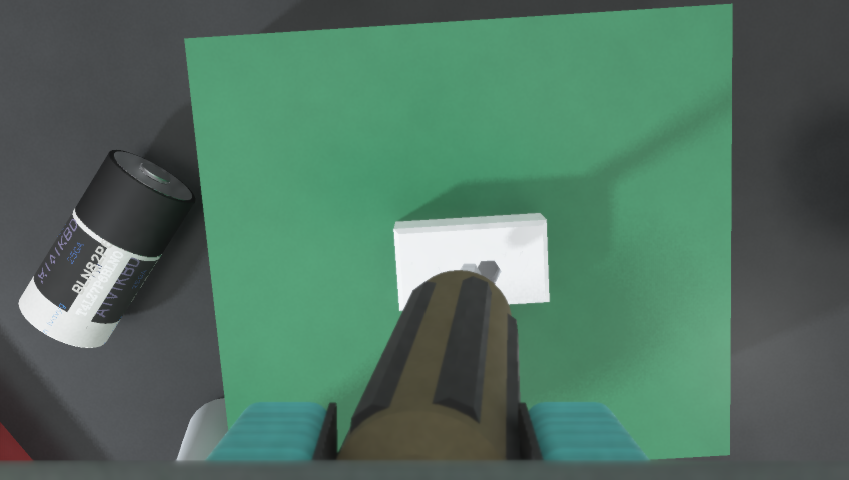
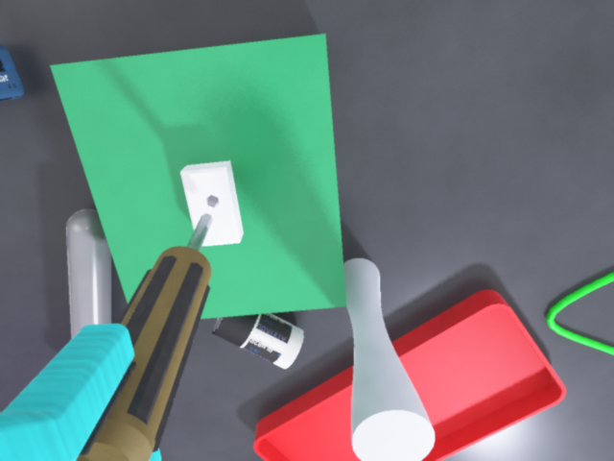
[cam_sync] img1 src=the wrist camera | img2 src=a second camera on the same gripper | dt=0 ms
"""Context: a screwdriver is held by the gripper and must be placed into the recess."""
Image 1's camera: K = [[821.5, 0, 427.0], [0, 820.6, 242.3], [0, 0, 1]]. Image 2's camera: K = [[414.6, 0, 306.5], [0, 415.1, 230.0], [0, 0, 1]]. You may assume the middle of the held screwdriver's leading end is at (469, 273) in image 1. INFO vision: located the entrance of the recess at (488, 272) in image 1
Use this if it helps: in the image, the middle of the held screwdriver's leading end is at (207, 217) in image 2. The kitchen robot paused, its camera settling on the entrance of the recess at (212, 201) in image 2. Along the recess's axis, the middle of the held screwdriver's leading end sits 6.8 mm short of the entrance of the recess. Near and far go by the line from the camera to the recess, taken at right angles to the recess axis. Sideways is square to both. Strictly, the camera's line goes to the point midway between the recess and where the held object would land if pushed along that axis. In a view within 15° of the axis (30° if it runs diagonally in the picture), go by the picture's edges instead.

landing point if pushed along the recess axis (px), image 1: (467, 266)
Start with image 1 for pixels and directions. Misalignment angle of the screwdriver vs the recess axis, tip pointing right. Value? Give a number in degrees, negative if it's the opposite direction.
6
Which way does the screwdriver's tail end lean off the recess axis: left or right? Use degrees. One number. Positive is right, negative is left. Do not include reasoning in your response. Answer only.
-6
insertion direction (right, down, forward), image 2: [0.00, -0.40, 0.92]
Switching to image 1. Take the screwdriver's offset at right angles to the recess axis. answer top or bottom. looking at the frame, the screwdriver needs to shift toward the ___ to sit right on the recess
bottom
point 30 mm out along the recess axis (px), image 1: (499, 307)
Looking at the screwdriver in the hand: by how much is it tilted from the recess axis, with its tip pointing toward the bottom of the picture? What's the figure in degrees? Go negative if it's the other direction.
0
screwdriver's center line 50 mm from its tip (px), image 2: (172, 296)
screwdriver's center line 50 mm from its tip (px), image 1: (453, 346)
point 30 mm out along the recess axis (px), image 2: (193, 230)
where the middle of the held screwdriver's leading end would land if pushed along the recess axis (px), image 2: (210, 211)
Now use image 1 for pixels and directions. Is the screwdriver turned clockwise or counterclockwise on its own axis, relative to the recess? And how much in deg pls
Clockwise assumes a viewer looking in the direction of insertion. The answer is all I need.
clockwise, 4°
